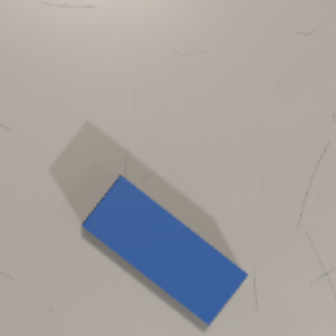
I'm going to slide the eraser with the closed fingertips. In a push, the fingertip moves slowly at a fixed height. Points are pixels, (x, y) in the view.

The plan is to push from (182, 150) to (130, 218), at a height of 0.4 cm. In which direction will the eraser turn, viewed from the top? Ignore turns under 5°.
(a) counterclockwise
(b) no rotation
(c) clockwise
a

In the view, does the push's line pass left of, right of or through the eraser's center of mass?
Left of it

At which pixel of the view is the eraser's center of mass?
(163, 248)

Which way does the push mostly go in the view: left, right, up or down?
down
